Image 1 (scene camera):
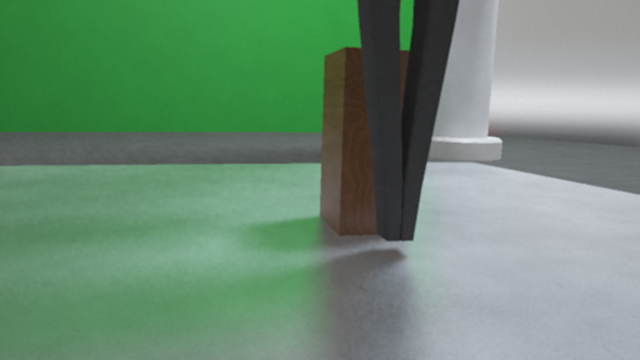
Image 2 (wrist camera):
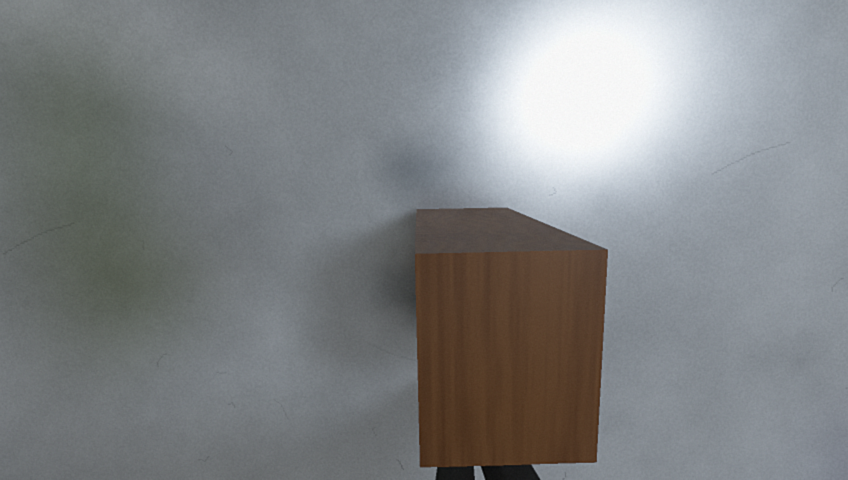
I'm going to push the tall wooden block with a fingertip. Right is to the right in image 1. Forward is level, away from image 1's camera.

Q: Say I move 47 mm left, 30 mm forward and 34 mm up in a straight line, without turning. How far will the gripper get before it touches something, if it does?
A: About 27 mm
